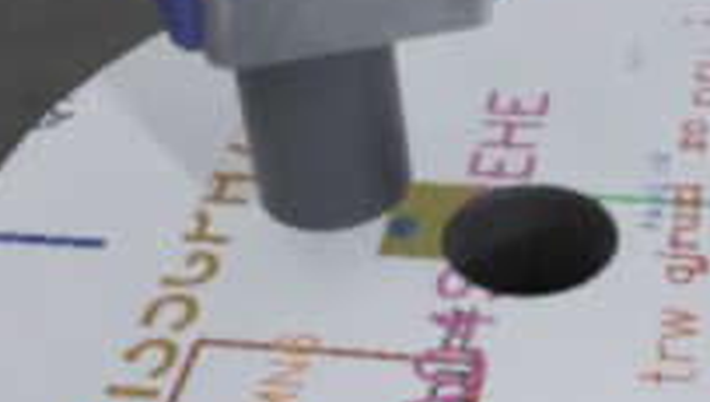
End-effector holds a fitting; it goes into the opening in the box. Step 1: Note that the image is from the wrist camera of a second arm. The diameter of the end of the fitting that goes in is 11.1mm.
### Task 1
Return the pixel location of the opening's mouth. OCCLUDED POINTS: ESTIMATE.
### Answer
[530, 238]
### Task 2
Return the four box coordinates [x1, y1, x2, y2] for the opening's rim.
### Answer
[449, 188, 610, 292]
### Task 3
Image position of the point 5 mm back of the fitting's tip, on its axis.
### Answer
[326, 129]
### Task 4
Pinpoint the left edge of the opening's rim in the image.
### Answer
[450, 246]
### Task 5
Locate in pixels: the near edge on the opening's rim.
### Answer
[539, 291]
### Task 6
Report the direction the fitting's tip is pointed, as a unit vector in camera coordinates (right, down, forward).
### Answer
[0.10, 0.87, 0.47]
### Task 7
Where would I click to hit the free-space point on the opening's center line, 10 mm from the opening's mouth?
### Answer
[523, 124]
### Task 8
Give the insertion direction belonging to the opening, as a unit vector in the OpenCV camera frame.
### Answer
[0.07, 0.83, 0.55]
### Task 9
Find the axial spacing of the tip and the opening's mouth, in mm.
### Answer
3.9
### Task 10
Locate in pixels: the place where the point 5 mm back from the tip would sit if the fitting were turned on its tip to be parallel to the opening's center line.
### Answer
[328, 132]
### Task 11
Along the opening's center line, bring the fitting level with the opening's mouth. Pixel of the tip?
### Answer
[342, 232]
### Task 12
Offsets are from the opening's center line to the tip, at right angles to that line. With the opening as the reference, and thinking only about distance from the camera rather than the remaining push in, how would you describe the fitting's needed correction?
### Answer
Closer to the camera
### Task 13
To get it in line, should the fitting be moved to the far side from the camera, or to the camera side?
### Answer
To the camera side, 2.8 mm.
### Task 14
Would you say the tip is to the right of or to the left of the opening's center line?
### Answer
Left
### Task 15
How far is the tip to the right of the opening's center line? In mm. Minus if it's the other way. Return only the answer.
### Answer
-13.4
